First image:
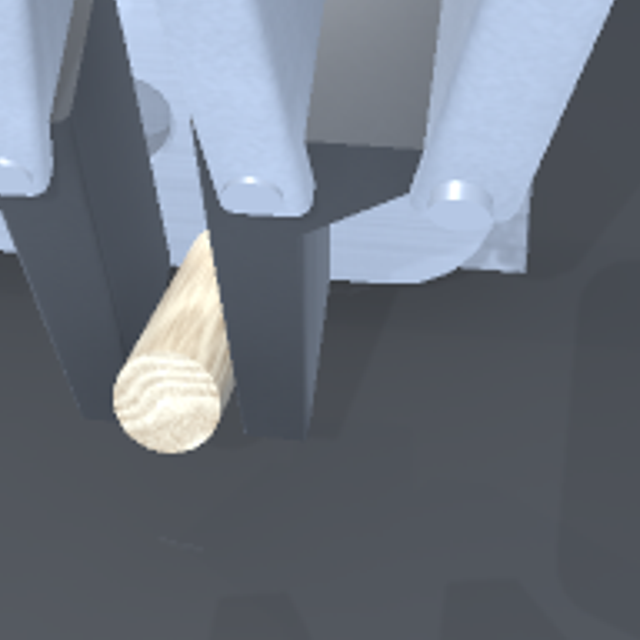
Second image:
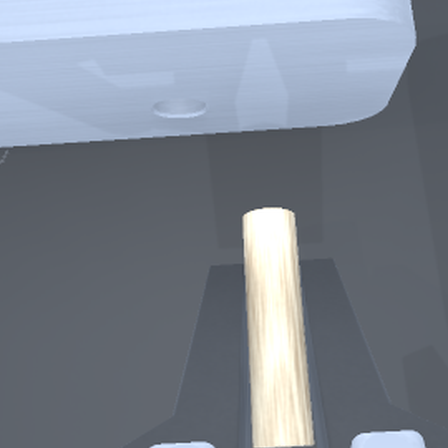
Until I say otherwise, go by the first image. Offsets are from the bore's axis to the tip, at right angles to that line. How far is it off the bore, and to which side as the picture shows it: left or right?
15.3 mm to the right

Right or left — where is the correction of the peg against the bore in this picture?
Left

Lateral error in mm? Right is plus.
15.3 mm

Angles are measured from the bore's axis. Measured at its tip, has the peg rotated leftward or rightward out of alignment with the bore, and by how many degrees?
Rightward, 3°

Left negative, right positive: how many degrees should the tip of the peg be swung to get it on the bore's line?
-3°

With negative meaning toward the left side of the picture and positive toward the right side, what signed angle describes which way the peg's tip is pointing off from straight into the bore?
+3°

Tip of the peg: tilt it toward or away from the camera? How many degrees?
Toward, 9°
